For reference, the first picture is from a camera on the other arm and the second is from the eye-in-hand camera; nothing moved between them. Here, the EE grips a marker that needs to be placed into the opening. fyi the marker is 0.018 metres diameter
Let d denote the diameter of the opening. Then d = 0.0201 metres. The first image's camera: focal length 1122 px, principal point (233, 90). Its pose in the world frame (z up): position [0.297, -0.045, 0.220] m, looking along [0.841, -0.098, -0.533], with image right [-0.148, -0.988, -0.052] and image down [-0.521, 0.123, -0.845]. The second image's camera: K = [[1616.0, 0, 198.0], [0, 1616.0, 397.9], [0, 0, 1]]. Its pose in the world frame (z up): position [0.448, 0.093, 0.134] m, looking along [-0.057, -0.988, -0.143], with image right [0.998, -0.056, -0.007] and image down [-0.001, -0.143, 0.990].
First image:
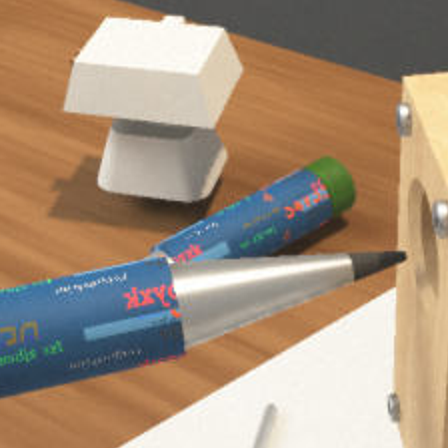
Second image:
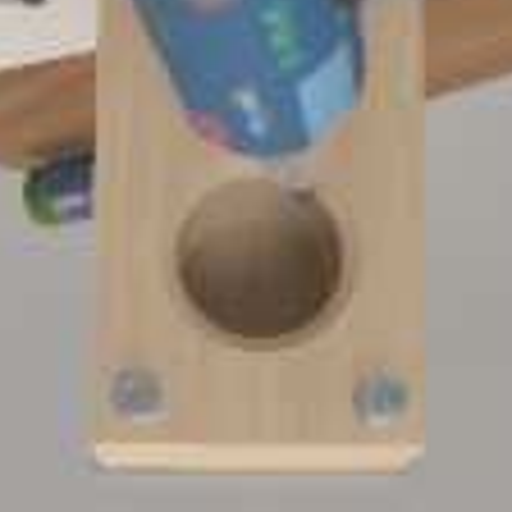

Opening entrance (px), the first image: (422, 245)
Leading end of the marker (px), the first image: (405, 255)
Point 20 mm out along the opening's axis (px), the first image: (310, 256)
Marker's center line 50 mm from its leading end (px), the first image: (136, 314)
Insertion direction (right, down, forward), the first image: [1.00, -0.09, 0.04]
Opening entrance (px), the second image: (260, 252)
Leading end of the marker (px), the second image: (304, 196)
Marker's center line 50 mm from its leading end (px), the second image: (260, 36)
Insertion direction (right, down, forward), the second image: [-0.01, 0.14, 0.99]
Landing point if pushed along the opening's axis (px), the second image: (303, 200)
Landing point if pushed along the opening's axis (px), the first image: (415, 254)
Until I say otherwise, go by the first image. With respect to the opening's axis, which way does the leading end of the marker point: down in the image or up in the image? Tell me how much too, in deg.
Up, 6 deg
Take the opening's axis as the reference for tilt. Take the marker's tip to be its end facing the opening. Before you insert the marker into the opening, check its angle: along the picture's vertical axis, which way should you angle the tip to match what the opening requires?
Down
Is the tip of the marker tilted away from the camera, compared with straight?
Yes
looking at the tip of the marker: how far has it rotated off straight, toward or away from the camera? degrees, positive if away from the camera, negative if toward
+6°
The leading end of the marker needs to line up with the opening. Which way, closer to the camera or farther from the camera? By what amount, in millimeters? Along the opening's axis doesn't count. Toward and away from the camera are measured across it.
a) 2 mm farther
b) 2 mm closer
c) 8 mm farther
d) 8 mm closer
d
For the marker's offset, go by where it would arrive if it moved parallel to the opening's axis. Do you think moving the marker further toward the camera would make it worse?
No
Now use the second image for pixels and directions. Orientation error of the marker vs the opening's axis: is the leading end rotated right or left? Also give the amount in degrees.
Right, 9 deg
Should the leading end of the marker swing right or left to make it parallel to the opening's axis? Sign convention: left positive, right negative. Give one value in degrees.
9
